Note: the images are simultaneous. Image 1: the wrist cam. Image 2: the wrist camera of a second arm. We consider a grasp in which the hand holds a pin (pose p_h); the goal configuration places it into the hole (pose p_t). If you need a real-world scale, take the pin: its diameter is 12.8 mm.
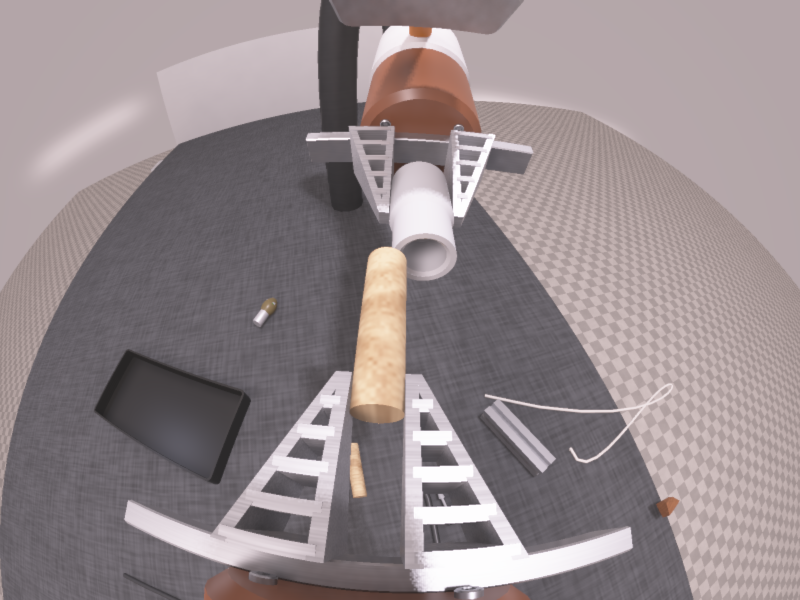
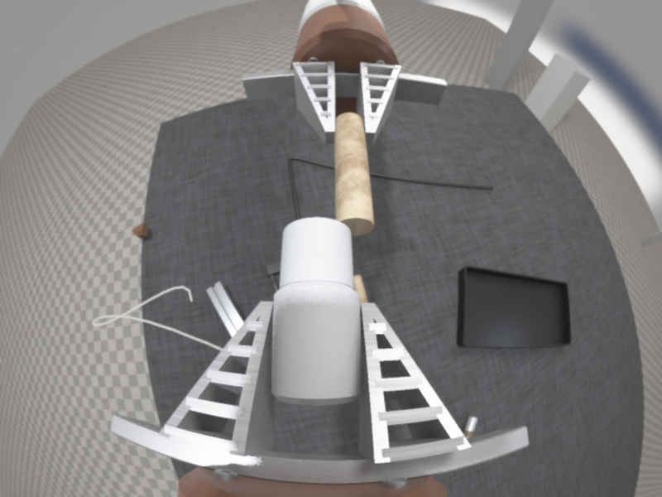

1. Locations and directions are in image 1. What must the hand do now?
Swing the pin's back end 2° away from the camera, pivoting on its tip. Move the pin 12.4 mm right and 1.0 mm away from the camera. Then push it straight in.
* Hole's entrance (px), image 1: (424, 258)
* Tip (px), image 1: (387, 262)
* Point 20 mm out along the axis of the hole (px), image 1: (427, 305)
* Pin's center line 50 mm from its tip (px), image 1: (377, 407)
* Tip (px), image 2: (354, 227)
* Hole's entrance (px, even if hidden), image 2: (317, 235)
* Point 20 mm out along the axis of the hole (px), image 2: (317, 186)
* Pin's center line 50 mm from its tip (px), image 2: (349, 126)
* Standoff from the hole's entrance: 2.7 mm
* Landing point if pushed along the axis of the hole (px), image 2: (355, 234)
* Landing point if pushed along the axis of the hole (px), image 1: (387, 256)
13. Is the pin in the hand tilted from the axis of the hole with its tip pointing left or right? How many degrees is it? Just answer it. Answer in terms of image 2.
Left, 1°
